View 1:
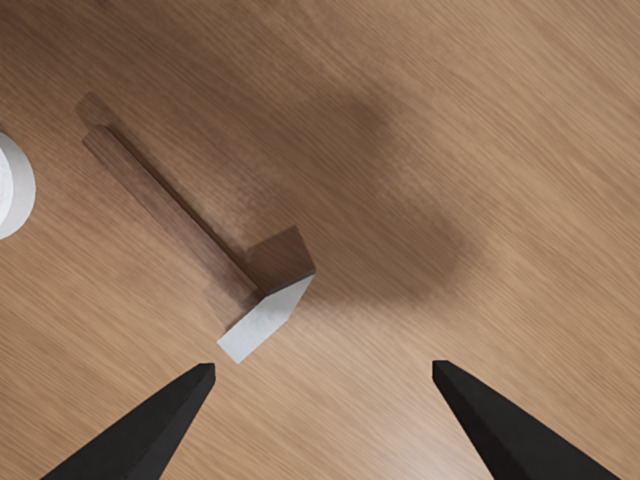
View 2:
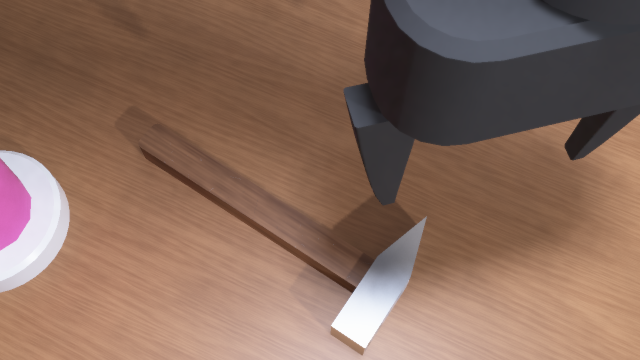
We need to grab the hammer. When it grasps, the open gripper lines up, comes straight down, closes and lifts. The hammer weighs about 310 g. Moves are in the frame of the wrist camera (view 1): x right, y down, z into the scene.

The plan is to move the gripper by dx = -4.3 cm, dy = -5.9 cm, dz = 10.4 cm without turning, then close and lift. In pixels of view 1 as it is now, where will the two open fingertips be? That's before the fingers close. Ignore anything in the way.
(205, 231) and (321, 230)

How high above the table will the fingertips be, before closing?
1.0 cm

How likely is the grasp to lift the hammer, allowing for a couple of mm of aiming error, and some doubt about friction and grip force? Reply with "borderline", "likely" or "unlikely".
unlikely
